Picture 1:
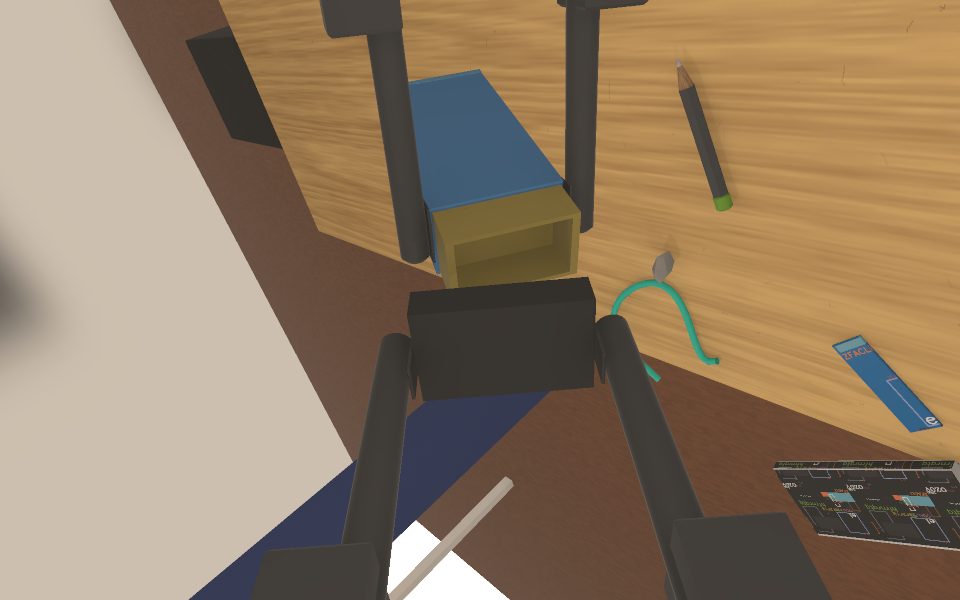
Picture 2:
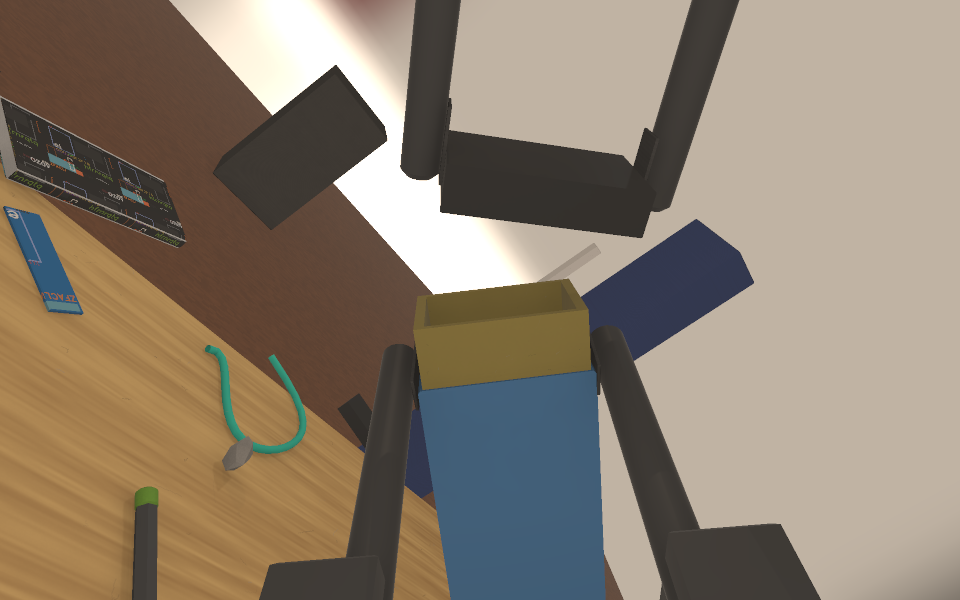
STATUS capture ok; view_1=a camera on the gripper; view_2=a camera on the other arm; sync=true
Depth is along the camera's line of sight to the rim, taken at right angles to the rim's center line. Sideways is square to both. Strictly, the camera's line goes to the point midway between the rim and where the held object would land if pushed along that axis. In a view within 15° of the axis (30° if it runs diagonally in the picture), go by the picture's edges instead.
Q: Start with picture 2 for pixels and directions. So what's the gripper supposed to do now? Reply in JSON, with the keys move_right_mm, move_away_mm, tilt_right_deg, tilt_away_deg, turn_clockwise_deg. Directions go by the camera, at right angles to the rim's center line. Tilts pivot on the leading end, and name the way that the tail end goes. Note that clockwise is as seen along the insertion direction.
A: {"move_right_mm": -12.8, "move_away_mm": -4.1, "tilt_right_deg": -15, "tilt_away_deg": 9, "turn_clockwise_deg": 0}
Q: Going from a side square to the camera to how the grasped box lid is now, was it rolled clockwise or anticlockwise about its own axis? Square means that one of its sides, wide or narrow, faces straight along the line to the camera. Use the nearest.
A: anticlockwise
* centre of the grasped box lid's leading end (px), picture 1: x=502, y=327
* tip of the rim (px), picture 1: x=515, y=259
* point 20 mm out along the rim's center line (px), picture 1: x=535, y=297
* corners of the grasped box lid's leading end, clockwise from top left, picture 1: x=410, y=291, x=588, y=276, x=586, y=361, x=425, y=374
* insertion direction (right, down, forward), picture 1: [-0.28, -0.65, 0.71]
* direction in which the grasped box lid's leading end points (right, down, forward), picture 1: [-0.02, -0.55, 0.83]
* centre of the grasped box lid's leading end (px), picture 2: x=534, y=203
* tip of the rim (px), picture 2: x=496, y=302
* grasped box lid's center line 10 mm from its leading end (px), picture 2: x=542, y=167
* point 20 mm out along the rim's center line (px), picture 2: x=490, y=233
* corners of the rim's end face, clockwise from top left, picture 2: x=417, y=296, x=568, y=278, x=588, y=309, x=413, y=330
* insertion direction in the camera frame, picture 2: [0.10, 0.93, 0.35]
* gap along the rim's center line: 0.0263 m
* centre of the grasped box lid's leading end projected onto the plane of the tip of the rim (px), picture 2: x=541, y=293
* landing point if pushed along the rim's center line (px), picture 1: x=478, y=274
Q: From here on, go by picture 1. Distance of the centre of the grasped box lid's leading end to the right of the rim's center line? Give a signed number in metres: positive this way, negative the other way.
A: -0.0134
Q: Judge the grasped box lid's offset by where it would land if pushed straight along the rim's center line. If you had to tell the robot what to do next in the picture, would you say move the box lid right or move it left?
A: I'd say move it right.
